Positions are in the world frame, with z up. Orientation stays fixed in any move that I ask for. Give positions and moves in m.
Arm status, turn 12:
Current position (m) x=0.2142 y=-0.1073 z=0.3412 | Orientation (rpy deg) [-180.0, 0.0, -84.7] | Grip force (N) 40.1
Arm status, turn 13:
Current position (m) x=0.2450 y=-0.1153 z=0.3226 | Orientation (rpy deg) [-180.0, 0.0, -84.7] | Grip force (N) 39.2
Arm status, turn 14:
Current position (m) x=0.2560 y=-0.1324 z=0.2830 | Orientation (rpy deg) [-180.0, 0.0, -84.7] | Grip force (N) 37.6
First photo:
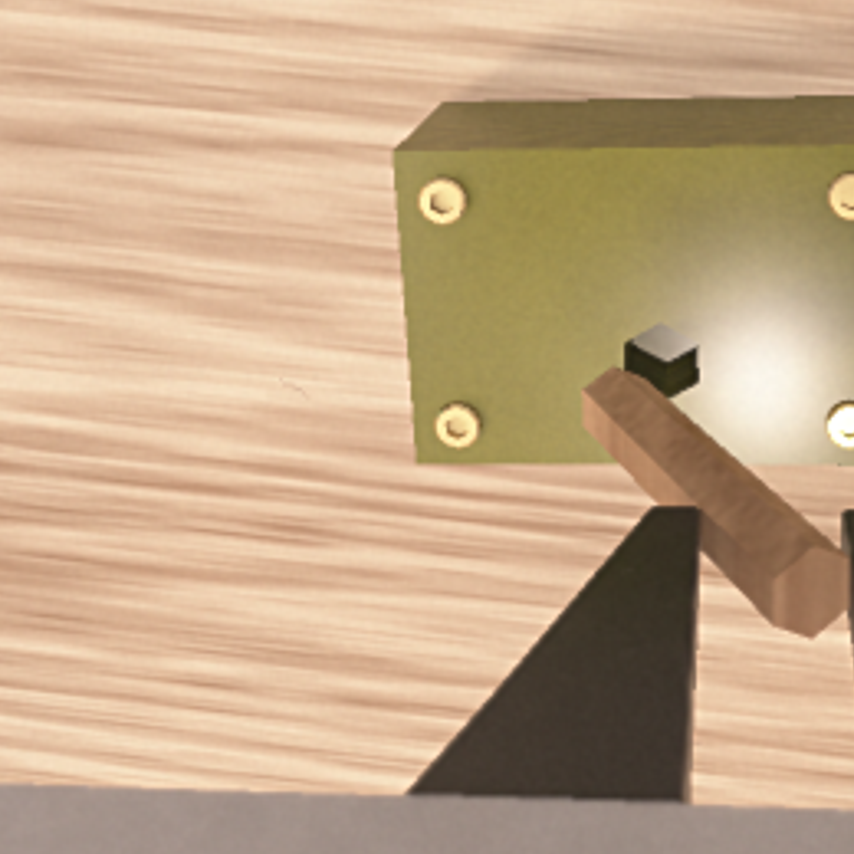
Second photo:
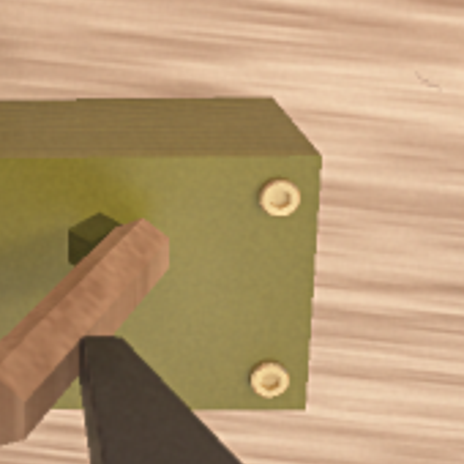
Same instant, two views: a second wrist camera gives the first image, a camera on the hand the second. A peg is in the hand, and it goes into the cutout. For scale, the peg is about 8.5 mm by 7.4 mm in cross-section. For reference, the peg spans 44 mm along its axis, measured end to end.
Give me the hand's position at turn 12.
x=0.2142 y=-0.1073 z=0.3412
